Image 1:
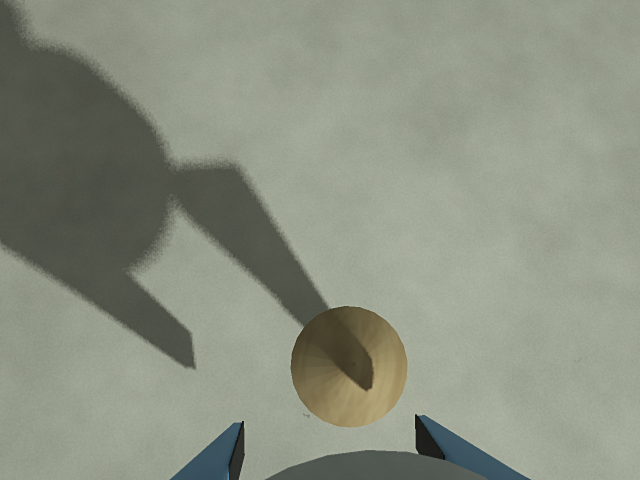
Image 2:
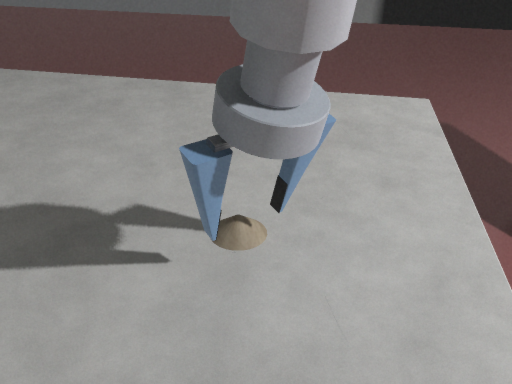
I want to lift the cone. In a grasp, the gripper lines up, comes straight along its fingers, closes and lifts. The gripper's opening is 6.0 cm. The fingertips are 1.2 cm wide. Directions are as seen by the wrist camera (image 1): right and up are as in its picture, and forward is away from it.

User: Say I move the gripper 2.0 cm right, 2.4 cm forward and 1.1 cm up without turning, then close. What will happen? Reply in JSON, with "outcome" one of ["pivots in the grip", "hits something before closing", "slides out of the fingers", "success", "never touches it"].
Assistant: {"outcome": "slides out of the fingers"}

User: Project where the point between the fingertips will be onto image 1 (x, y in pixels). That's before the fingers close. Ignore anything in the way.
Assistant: (380, 382)

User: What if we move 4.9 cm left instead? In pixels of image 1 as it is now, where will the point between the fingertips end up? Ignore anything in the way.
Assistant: (190, 434)

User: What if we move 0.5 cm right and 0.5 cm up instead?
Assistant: (343, 421)

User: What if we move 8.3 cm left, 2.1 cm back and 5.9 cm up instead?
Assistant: (62, 270)

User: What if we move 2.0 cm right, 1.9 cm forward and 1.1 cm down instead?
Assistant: (381, 441)
